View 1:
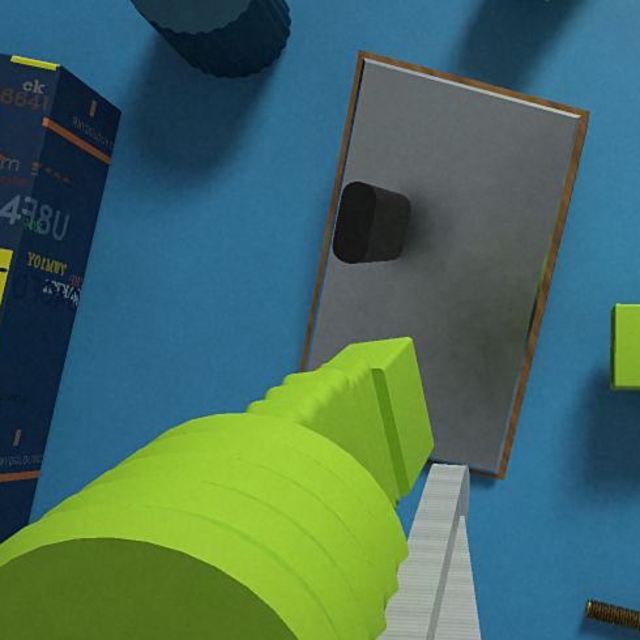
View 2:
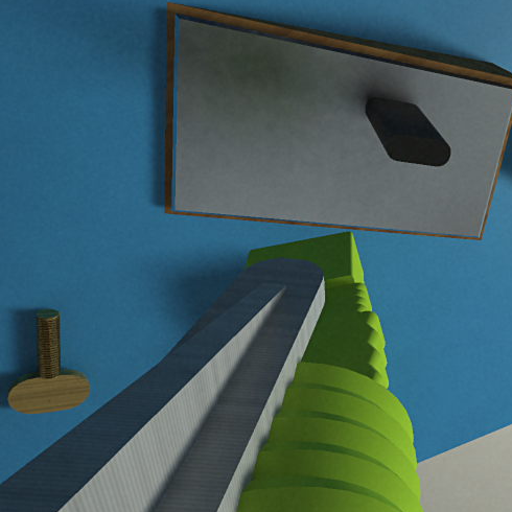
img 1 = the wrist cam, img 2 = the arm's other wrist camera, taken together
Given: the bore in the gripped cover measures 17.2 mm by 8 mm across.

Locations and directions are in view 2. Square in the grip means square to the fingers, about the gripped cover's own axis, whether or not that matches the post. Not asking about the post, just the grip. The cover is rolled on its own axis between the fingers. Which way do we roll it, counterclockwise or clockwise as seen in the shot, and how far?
Clockwise, 12°
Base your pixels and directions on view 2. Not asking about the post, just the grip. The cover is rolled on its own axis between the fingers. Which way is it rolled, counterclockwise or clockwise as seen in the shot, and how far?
Counterclockwise, 12°
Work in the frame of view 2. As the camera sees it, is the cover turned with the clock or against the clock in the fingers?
against
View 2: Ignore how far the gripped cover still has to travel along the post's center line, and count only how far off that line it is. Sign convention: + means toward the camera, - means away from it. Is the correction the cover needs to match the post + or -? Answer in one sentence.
The correction is +.
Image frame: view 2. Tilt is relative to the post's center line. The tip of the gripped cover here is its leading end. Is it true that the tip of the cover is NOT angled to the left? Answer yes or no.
yes
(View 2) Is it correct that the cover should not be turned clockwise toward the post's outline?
No
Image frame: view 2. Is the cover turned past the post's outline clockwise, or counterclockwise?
counterclockwise
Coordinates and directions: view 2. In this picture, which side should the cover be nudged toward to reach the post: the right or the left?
It should be nudged toward the right.
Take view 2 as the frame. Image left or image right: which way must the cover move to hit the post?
Image right
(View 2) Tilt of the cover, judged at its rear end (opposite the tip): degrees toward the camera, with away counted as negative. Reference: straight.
3°
